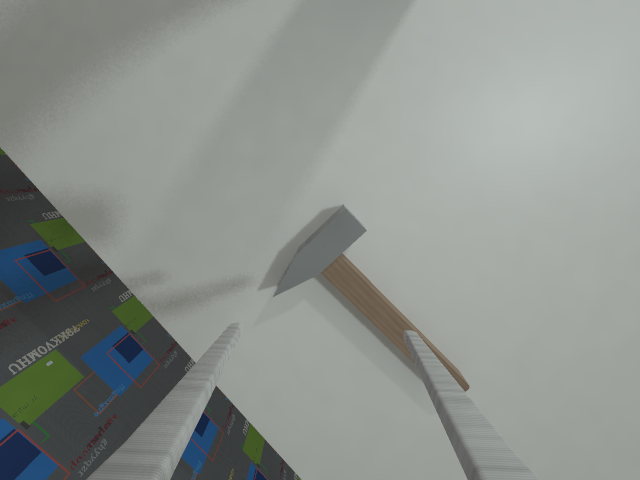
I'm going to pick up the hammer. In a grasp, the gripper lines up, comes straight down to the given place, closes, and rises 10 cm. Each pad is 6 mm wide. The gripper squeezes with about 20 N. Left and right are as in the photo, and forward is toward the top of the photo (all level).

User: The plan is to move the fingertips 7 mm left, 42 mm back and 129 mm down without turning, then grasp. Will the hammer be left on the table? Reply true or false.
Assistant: true

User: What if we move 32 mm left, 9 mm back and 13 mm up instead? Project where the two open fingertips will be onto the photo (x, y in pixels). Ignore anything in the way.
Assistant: (163, 360) and (337, 368)

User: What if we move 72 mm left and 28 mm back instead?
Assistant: (105, 375) and (257, 381)

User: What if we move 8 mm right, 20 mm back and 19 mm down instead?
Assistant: (268, 339) and (405, 345)

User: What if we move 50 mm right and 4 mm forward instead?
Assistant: (346, 319) and (510, 327)

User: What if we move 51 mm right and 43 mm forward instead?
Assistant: (351, 240) and (527, 248)

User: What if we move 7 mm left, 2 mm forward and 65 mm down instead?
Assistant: (258, 273) and (367, 278)

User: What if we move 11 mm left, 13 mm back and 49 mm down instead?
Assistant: (248, 303) and (365, 308)
